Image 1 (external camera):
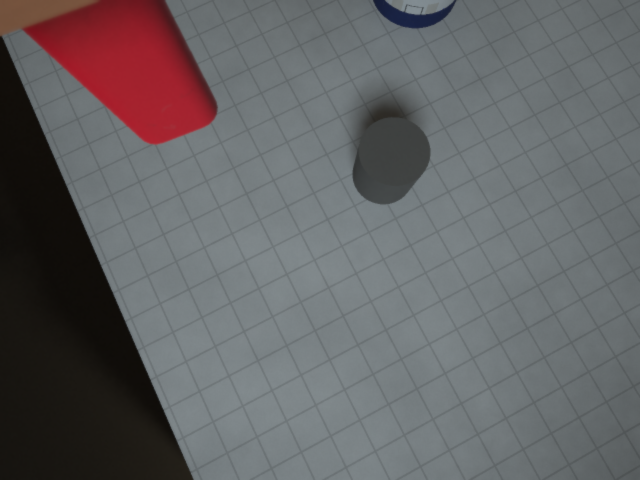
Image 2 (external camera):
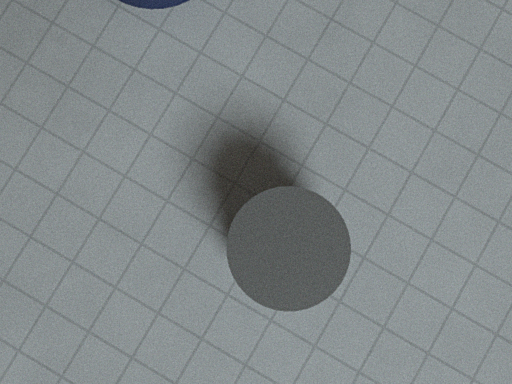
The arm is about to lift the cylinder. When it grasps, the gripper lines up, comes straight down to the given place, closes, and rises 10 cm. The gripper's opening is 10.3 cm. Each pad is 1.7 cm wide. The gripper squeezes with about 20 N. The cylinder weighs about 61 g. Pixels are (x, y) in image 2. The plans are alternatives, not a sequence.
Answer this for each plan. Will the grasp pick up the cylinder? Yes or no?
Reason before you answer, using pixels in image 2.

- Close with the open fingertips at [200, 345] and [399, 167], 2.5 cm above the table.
Way in: clear.
The fingers overlap it by 2.1 cm from their tips.
Width at the pads: 4.2 cm
Once gripped, the pads press on it head-on.
Weight: about 61 g
Center of mass: [285, 248], 0.6 cm horizontally from the middle of where it's gripped
The pads can hold that.
Answer: Yes

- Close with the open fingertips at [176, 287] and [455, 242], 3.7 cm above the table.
Way in: clear.
The fingers overlap it by 0.9 cm from their tips.
Width at the pads: 4.2 cm
Once gripped, the pads press on it about 10° from head-on.
Weight: about 61 g
Center of mass: [285, 248], 0.7 cm horizontally from the middle of where it's gripped
The pads can hold that.
Answer: Yes
